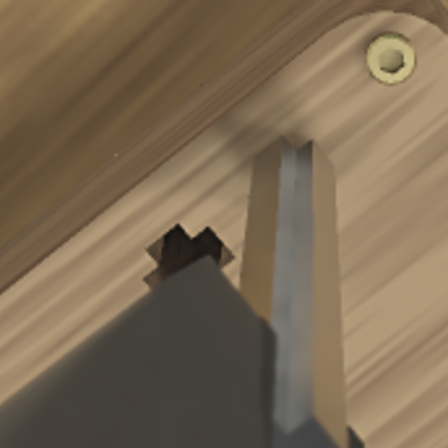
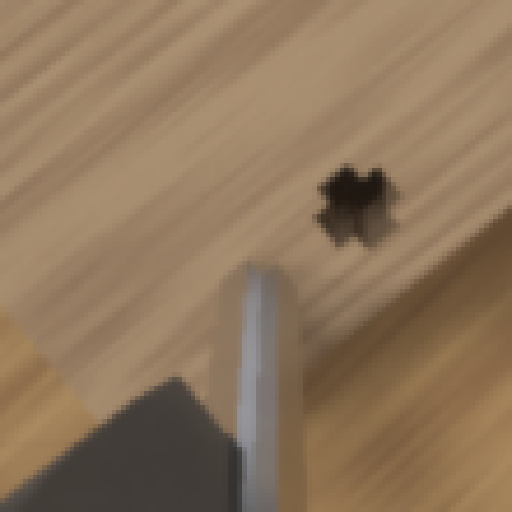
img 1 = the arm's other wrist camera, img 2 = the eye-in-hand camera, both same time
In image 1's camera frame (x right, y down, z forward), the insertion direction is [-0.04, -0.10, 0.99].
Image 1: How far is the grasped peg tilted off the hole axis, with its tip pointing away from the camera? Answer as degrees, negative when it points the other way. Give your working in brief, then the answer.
Tip at (292, 175)
50 mm back along its center line: (284, 395)
If it were straight, that would be at (295, 407)
The difference has a component of 11.5 px towards the camera
At about 14.94 px/mm, that's 11.5 / 14.94 = 0.8 mm
Its back end leans asin(0.8 / 50) = 1° that way, so its tip points away from the camera
Answer: 1
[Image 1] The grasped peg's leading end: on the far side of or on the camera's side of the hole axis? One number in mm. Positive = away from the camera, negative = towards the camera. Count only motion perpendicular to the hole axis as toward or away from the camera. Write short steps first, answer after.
Image 1: tip at (292, 175), hole at (189, 268)
Image 2: tip at (257, 298), hole at (358, 207)
Let g be the gap along the axis, d the offset away from image 1's camera, and s the offset to the right in image 1
s ≈ 8.9 mm
In image 1 it looks -9.5 mm out along the axis: 0.34 g + 0.94 d - 0.07 s = -9.5
In image 2 it looks 7.1 mm out along the axis: 0.21 g - 0.95 d - 0.23 s = 7.1
Solving: g = 0.3 mm, d = -9.6 mm
Answer: -9.6
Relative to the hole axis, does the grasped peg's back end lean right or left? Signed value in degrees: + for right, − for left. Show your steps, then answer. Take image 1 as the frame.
Tip at (292, 175)
50 mm back along its center line: (284, 395)
If it were straight, that would be at (295, 407)
The difference has a component of 11.7 px left
At about 15.5 px/mm, that's 11.7 / 15.5 = 0.8 mm
Its back end leans asin(0.8 / 50) = 1° that way, so its tip points right
Answer: -1
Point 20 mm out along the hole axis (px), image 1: (175, 354)
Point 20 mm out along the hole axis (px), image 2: (366, 258)
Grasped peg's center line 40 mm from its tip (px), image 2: (251, 455)
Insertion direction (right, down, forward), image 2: [-0.01, -0.07, 1.00]
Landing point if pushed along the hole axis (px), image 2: (257, 297)
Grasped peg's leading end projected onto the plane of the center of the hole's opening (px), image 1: (292, 175)
